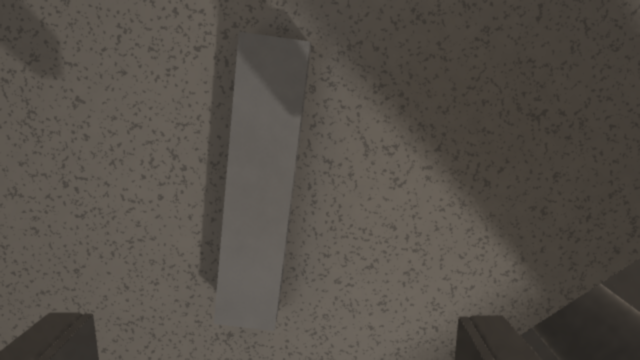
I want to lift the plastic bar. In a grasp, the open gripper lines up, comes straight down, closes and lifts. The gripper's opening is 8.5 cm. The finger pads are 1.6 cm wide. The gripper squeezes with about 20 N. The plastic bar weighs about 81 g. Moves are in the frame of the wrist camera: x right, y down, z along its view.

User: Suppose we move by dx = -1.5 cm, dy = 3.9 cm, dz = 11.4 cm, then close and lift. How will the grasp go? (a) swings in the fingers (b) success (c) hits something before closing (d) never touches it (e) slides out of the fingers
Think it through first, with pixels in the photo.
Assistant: Open fingertips: [185, 333] and [353, 335]
Their height above the table: 1.1 cm
Way in: clear.
Between the pads: nothing. They close 0.3 cm to the side of it.
Answer: d

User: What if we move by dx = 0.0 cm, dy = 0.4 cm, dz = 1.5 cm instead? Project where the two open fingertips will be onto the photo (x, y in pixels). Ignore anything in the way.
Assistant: [126, 337] and [437, 339]

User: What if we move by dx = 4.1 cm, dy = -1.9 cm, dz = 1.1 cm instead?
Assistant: [273, 255] and [596, 257]
